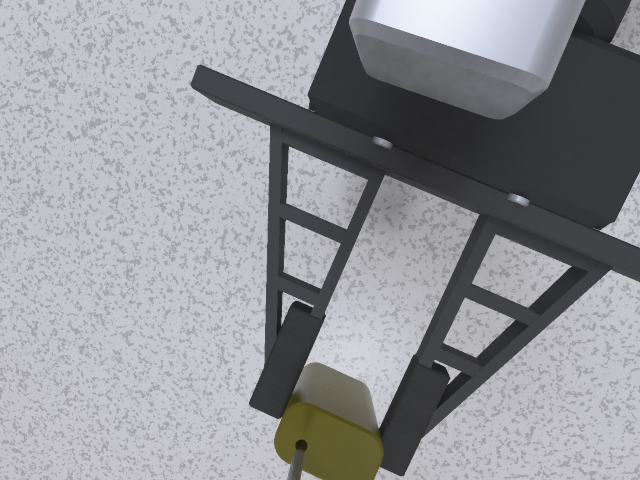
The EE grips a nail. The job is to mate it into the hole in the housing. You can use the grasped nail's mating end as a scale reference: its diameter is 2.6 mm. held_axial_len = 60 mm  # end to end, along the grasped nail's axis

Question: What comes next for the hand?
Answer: It's lined up and straight, so guide it straight in.
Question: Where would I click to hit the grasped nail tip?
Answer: (300, 449)
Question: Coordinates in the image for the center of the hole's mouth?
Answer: (301, 445)
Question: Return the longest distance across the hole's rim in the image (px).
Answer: 13 px
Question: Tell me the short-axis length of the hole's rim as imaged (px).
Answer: 12 px
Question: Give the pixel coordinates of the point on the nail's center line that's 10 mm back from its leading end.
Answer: (296, 467)
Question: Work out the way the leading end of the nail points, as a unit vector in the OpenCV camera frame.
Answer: [0.04, 0.07, 1.00]
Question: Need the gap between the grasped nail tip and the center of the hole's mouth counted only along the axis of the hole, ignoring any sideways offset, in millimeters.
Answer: 3 mm
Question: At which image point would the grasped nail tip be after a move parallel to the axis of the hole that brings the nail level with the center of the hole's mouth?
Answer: (301, 445)
